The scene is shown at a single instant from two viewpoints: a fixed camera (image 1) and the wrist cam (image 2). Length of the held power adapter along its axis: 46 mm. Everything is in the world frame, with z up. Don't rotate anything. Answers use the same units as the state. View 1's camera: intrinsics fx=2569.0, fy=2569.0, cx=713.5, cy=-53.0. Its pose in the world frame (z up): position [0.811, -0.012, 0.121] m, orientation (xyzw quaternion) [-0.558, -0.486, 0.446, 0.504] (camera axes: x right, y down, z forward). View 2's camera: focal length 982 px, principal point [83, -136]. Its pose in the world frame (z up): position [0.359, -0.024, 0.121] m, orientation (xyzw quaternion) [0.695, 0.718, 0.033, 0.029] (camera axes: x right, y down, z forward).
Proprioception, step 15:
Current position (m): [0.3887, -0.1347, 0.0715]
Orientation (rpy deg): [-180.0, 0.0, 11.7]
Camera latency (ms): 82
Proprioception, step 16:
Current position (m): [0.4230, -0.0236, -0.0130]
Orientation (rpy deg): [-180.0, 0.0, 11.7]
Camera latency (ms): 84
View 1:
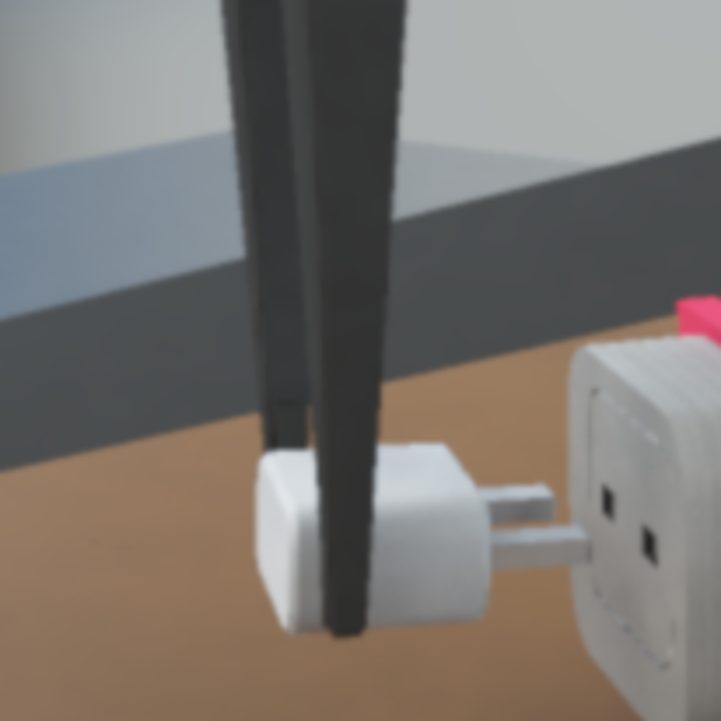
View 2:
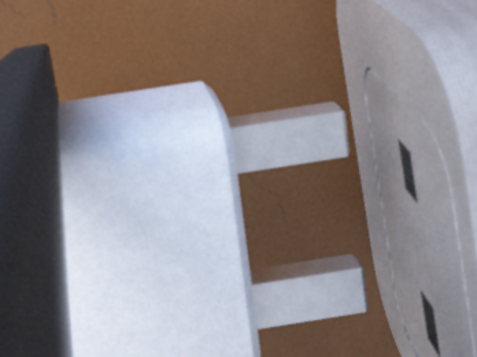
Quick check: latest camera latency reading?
84 ms
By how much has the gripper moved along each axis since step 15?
[0.0343, 0.1111, -0.0845]
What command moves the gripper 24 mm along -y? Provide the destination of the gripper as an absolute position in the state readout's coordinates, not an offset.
[0.4230, -0.0476, -0.0130]
